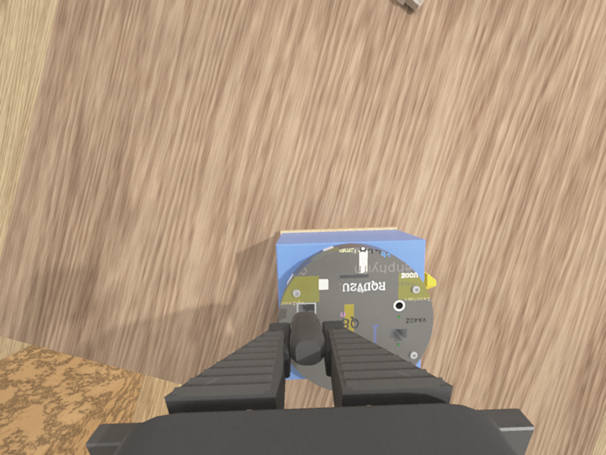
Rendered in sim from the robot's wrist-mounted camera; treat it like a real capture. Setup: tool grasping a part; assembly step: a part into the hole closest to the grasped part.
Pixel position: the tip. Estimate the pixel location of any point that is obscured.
[304, 316]
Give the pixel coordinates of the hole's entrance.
[306, 308]
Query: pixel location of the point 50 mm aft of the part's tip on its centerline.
[308, 353]
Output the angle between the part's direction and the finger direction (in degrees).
22°
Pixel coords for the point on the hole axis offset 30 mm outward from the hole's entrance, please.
[307, 332]
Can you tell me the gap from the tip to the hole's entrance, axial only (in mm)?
23.9 mm
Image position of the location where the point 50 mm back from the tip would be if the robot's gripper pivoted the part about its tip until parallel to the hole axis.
[306, 379]
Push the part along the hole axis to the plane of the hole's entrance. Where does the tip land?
[304, 299]
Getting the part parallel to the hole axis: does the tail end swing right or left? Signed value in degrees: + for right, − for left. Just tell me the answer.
-1
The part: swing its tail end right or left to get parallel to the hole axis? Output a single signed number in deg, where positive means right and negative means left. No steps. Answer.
-1
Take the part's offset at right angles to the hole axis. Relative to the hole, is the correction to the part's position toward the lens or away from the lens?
Away from the lens
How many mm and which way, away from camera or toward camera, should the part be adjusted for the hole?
7.0 mm away from the camera.
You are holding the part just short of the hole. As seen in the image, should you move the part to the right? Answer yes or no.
Yes
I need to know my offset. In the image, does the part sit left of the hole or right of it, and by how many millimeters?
Left of it, 1.3 mm
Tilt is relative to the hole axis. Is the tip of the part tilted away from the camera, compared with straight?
Yes
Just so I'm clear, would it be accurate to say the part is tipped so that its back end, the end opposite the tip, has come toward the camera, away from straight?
Yes
